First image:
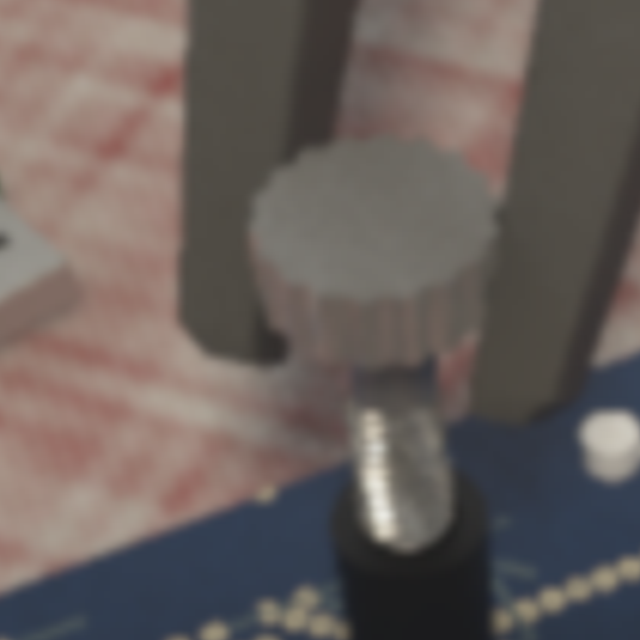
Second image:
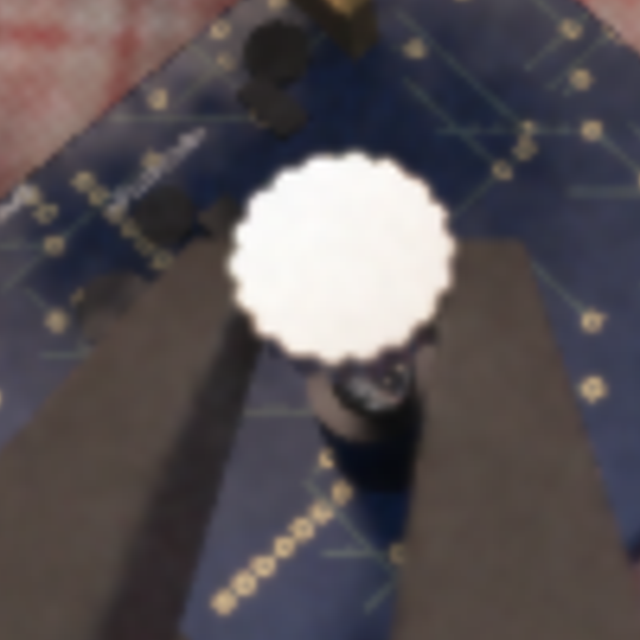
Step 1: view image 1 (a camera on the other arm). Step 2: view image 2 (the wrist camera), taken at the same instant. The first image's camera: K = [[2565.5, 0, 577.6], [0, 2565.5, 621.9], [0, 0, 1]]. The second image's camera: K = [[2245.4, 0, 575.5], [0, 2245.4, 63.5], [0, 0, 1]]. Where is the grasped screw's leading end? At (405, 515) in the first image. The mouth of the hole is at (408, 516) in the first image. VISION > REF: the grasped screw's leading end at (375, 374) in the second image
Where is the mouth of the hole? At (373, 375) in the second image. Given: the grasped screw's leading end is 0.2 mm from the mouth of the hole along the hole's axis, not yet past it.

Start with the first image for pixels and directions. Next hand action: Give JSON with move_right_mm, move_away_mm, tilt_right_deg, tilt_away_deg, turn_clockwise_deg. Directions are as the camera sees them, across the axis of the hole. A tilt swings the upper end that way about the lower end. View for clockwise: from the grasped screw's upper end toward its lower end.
{"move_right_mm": 0.2, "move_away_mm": 0.0, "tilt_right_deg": 0, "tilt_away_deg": 0, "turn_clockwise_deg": 0}
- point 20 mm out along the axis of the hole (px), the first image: (384, 288)
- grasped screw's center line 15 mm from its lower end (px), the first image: (388, 348)
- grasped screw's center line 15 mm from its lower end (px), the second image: (357, 309)
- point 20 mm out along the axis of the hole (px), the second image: (349, 286)
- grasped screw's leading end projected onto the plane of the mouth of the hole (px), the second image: (375, 374)
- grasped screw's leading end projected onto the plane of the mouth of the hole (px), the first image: (406, 517)
